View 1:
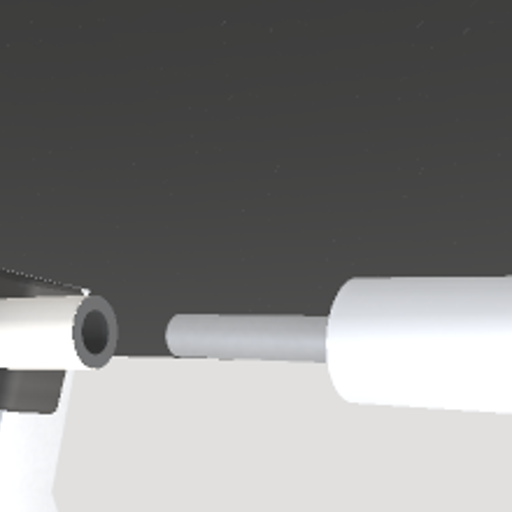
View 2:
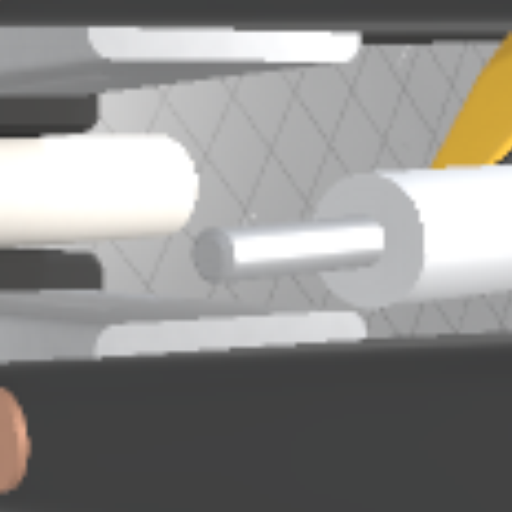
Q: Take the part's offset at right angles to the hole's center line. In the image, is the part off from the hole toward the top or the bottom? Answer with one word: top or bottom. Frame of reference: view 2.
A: bottom

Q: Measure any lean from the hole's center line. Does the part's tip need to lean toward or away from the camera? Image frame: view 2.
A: It needs to lean toward the camera.

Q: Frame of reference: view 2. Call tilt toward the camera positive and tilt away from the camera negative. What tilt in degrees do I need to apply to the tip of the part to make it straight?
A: +2°
